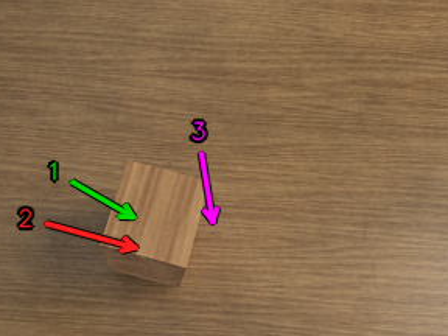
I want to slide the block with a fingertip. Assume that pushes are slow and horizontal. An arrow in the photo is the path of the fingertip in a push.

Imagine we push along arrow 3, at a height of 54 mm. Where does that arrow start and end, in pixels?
From (201, 153) to (212, 221)

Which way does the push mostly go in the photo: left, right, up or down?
down

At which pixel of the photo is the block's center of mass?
(155, 229)

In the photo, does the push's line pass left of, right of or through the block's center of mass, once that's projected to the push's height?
Right of it

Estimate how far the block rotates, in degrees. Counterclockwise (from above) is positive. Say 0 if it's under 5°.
-41
